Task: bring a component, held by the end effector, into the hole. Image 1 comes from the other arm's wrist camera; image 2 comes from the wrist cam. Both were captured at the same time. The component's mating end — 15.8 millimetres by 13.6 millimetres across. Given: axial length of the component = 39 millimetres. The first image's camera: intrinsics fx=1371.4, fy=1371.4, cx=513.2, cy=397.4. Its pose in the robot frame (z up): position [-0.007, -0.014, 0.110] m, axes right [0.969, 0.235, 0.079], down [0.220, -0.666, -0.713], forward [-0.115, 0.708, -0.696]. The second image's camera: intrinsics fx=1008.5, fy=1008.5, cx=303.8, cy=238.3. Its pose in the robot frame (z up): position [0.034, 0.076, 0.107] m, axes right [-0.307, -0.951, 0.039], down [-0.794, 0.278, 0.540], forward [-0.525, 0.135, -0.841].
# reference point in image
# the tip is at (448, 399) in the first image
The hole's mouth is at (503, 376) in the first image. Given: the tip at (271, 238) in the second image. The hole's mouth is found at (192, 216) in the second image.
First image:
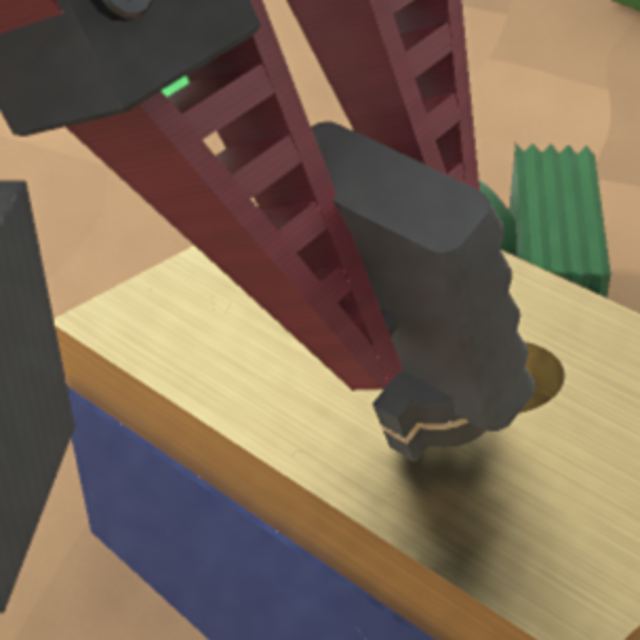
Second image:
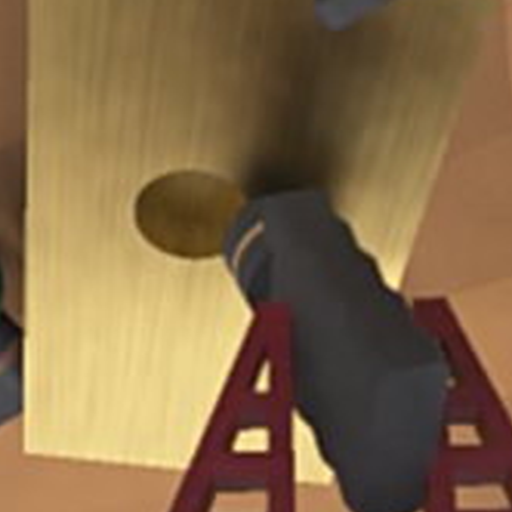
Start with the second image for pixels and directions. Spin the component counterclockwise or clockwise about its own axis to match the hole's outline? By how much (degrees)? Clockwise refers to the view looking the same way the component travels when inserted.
6 deg clockwise
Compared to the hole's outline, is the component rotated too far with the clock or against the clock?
against
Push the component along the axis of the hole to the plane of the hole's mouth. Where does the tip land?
(272, 221)
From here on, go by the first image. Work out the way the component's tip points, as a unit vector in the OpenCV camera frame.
[0.12, 0.51, 0.85]
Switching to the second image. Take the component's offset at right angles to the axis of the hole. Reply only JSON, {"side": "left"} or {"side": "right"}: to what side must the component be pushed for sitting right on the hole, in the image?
{"side": "left"}
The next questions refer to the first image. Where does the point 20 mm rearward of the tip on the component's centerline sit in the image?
(418, 301)
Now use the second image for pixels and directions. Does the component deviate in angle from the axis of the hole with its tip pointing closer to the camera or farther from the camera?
farther
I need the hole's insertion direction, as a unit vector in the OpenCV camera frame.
[-0.01, -0.66, 0.75]
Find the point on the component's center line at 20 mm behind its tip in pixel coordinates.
(330, 332)
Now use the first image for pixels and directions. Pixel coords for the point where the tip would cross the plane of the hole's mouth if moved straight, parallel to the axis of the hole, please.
(450, 420)
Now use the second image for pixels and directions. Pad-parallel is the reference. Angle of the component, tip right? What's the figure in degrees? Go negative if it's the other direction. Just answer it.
-21
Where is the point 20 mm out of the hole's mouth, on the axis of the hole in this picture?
(179, 329)
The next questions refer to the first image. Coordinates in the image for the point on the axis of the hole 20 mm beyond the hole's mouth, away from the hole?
(496, 236)
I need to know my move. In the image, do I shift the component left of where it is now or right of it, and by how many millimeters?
Right of it, 6.7 mm
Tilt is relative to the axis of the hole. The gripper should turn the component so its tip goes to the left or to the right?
So the tip goes to the left.
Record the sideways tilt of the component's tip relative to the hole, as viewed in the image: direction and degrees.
Right, 6°
